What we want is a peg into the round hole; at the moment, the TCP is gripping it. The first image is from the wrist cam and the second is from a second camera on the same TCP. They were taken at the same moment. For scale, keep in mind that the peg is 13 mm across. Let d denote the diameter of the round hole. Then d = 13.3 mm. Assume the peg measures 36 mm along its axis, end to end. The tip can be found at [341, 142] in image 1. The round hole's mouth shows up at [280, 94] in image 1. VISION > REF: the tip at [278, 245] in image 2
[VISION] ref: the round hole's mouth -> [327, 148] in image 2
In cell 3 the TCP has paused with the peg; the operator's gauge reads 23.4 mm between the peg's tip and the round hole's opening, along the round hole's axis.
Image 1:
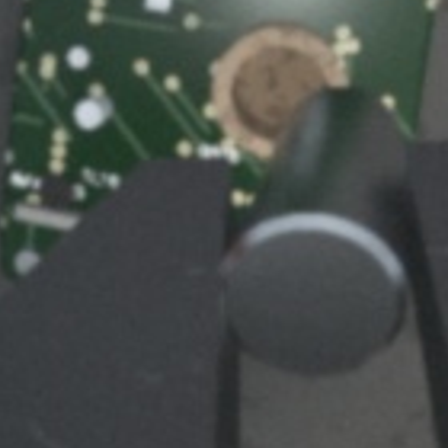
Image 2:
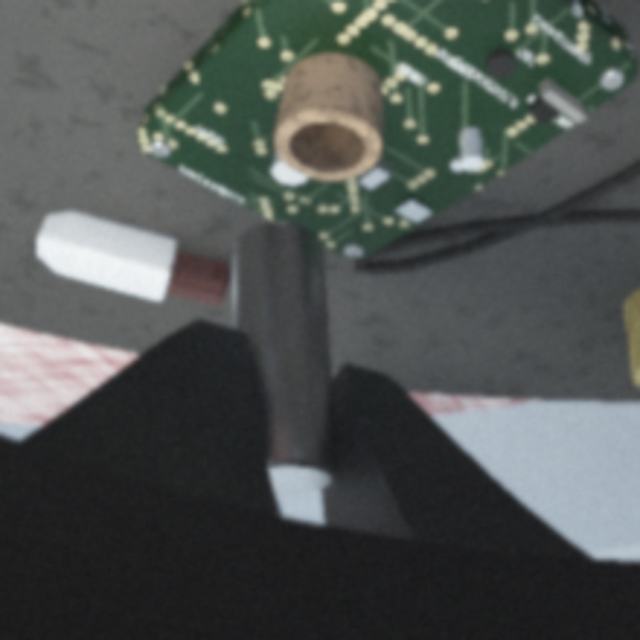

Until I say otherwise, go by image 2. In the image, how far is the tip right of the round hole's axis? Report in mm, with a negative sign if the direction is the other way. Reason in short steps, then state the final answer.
Tip at [278, 245], round hole at [327, 148]
Gap along the axis ≈ 23.4 mm
Pushed straight in, it lands at [296, 127]
Its miss has a component of 33.2 px left
Scale that way ≈ 5.97 px/mm
Offset = 33.2 / 5.97 = 5.6 mm
=> -5.6

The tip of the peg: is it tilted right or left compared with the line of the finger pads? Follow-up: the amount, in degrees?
left, 7°

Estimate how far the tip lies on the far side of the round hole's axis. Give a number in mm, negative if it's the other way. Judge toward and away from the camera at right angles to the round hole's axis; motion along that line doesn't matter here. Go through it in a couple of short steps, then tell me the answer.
Tip at [278, 245], round hole at [327, 148]
Gap along the axis ≈ 23.4 mm
Pushed straight in, it lands at [296, 127]
Its miss has a component of 17.1 px towards the camera
Scale that way ≈ 3.94 px/mm
Offset = 17.1 / 3.94 = 4.3 mm
=> -4.3

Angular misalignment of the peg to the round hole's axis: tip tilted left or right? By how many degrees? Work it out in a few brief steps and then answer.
Tip at [278, 245]
30 mm back along its center line: [282, 437]
If it were straight, that would be at [245, 438]
The difference has a component of 36.4 px right
At about 8.08 px/mm, that's 36.4 / 8.08 = 4.5 mm
Its tail end leans asin(4.5 / 30) = 9° that way, so its tip points left
=> left, 9°

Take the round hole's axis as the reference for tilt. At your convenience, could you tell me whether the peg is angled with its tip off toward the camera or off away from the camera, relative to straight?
Away

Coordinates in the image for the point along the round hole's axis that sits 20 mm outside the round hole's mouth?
[315, 246]

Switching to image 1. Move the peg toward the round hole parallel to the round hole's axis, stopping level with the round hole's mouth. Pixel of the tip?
[331, 106]
